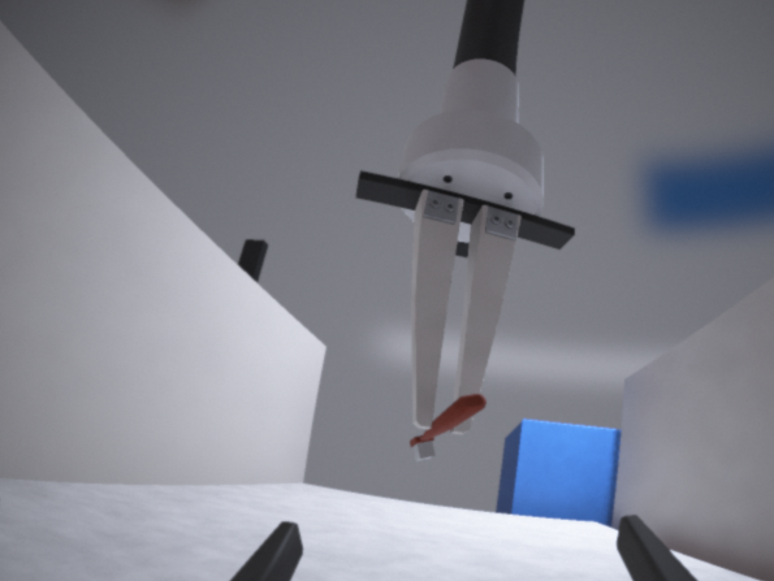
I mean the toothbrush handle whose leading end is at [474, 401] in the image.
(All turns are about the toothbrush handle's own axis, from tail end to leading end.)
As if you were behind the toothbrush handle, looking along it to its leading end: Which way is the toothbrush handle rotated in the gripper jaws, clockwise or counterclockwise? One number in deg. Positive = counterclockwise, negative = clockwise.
-19
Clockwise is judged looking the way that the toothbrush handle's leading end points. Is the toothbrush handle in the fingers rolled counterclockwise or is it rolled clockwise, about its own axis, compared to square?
clockwise
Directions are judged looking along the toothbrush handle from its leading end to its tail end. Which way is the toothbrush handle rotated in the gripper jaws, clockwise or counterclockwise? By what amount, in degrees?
19° counterclockwise
